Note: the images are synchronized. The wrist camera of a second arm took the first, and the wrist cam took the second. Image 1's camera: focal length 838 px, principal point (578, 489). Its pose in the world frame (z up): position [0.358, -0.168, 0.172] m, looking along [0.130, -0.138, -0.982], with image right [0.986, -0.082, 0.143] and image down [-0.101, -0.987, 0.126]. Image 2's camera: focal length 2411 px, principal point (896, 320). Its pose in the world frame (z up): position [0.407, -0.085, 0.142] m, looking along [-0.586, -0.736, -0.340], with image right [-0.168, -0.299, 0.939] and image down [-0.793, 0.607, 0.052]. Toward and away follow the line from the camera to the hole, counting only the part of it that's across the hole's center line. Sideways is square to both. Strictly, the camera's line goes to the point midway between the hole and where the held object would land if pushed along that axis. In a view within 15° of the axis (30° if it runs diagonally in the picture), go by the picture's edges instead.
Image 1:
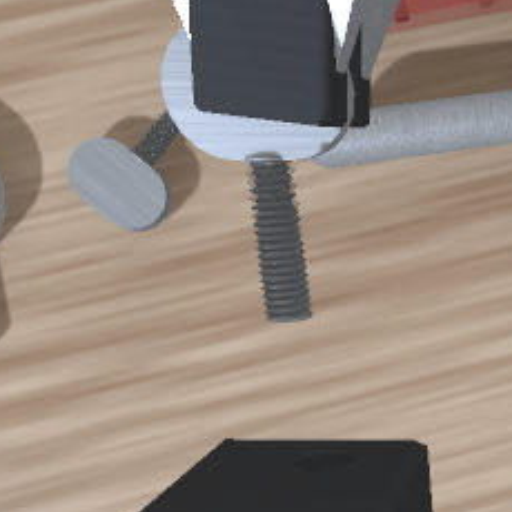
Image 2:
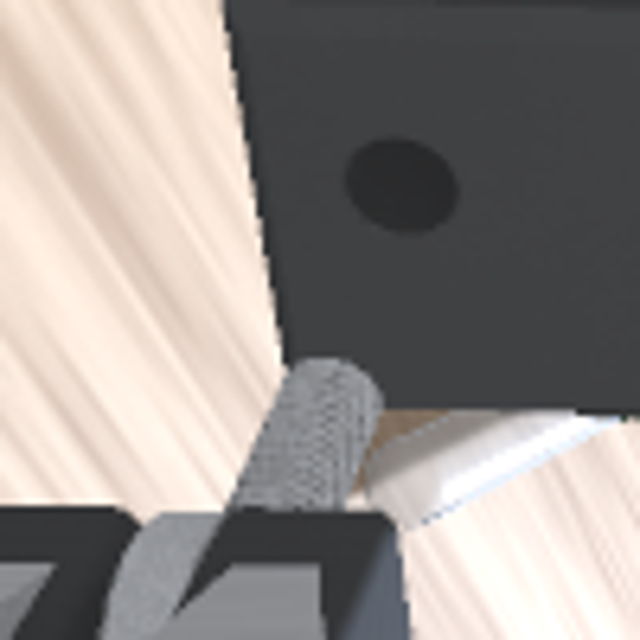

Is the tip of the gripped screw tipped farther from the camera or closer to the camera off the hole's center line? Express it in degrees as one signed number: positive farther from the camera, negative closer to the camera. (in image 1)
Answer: -1
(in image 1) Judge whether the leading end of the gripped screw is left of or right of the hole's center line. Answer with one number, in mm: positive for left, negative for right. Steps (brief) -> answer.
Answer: Tip at (289, 318), hole at (323, 460)
Gap along the axis ≈ 16.2 mm
Pushed straight in, it lands at (309, 460)
Its miss has a component of 14.7 px left
Scale that way ≈ 9.16 px/mm
Offset = 14.7 / 9.16 = 1.6 mm
Answer: 1.6
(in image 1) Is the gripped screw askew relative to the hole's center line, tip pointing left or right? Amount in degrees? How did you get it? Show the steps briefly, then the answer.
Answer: Tip at (289, 318)
10 mm back along its center line: (277, 220)
If it were straight, that would be at (276, 220)
The difference has a component of 0.5 px right
At about 10.33 px/mm, that's 0.5 / 10.33 = 0.0 mm
Its back end leans asin(0.0 / 10) = 0° that way
Answer: 0°
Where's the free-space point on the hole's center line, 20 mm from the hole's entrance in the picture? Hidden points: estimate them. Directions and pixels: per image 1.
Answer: (301, 282)
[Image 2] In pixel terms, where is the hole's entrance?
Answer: (400, 189)
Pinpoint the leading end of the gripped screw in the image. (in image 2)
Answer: (331, 397)
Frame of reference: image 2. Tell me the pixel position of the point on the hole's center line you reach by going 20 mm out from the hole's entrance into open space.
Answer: (309, 415)
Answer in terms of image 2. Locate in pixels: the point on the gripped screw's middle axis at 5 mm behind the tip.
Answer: (305, 461)
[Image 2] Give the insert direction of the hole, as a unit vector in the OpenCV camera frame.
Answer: [0.04, -0.57, 0.82]
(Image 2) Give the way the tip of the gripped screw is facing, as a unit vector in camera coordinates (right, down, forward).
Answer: [0.05, -0.57, 0.82]
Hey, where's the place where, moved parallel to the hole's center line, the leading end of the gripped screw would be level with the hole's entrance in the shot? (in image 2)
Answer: (403, 217)
